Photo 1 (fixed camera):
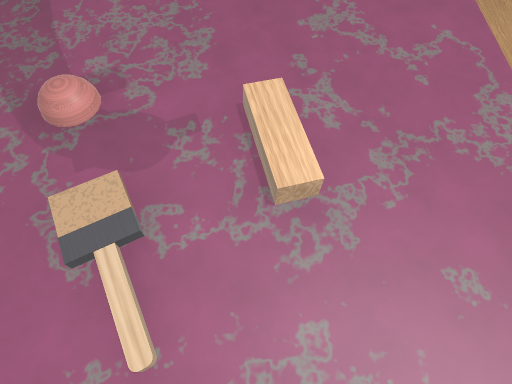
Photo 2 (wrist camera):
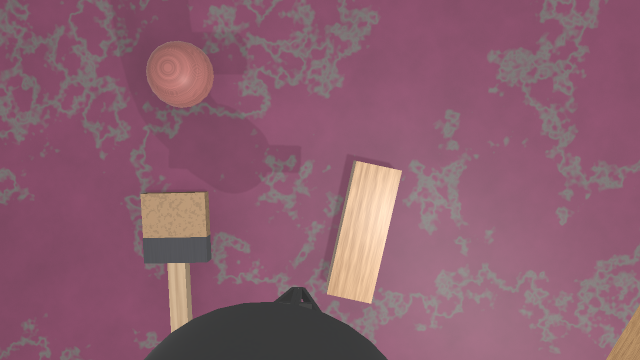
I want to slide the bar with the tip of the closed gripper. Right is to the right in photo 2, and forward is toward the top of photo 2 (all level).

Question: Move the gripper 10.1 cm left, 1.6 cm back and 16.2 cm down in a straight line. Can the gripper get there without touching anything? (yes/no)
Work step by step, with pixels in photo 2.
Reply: Path of the gripper's tip: [298, 291] to [201, 239]
Height above the table: 20.4 cm to 4.3 cm
Nothing is in the way.
Answer: yes
